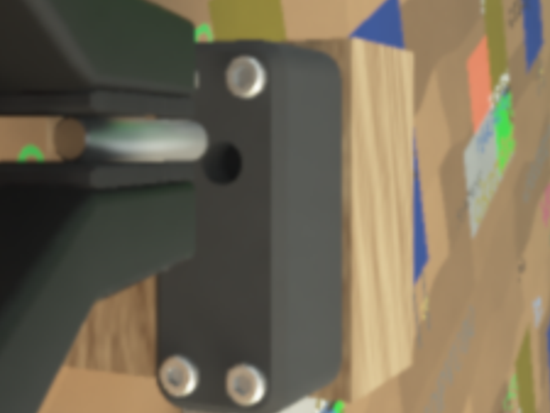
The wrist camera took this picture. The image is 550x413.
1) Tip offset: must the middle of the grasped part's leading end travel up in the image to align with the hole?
no
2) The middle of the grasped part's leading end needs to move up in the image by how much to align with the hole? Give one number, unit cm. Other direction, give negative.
-0.32
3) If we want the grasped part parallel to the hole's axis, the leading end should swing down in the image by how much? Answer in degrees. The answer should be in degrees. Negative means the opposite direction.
-1
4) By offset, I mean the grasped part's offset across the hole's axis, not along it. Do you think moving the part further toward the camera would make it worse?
No
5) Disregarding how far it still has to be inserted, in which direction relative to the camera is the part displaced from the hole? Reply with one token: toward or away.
away
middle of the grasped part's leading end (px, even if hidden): [191, 140]
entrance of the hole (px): [221, 163]
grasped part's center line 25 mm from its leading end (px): [87, 139]
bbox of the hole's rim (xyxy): [202, 140, 242, 185]
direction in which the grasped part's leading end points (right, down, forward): [0.50, 0.01, 0.87]
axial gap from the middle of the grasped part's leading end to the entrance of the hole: 0.74 cm
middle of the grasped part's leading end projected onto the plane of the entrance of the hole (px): [215, 140]
